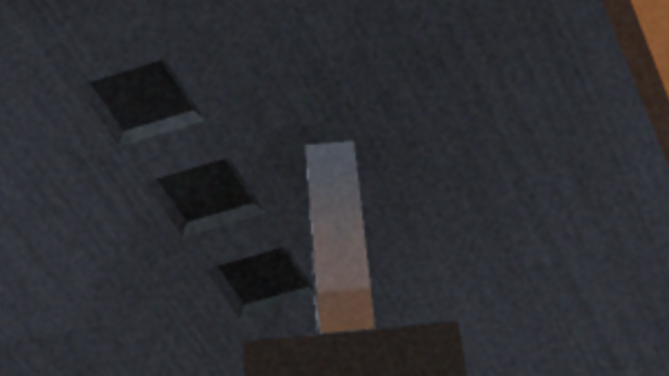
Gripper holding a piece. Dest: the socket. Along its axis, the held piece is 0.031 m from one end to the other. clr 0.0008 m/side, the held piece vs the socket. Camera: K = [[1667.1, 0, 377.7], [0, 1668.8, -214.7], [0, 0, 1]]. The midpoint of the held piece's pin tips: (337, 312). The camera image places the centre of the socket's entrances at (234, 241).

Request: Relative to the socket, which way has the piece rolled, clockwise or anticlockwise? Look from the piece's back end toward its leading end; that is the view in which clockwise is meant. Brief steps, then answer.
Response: Across its leading end, its midline runs from (315, 314) to (359, 310)
Matched to the socket, that would run from (316, 318) to (357, 305)
So it's rolled about 20° clockwise
Answer: Clockwise
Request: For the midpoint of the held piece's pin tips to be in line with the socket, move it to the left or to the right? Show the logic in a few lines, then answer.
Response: Leading end at (337, 312), socket at (234, 241)
Gap along the axis ≈ 4.0 mm
Pushed straight in, it lands at (334, 251)
Its miss has a component of 100.0 px to the right
Scale that way ≈ 18.03 px/mm
Offset = 100.0 / 18.03 = 5.5 mm
Answer: Left
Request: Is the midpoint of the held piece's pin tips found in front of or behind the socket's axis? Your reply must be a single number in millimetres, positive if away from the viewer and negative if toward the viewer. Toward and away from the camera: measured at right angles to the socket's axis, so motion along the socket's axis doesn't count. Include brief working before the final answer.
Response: Leading end at (337, 312), socket at (234, 241)
Gap along the axis ≈ 4.0 mm
Pushed straight in, it lands at (334, 251)
Its miss has a component of 12.1 px away from the viewer
Scale that way ≈ 11.58 px/mm
Offset = 12.1 / 11.58 = 1.0 mm
Answer: 1.0
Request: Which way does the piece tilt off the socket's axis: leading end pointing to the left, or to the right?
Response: Left
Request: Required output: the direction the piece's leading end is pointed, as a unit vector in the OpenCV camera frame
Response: [-0.10, -0.58, 0.81]
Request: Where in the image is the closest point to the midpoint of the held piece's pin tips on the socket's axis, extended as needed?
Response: (233, 303)
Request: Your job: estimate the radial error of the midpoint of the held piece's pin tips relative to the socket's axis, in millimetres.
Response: 5.6 mm
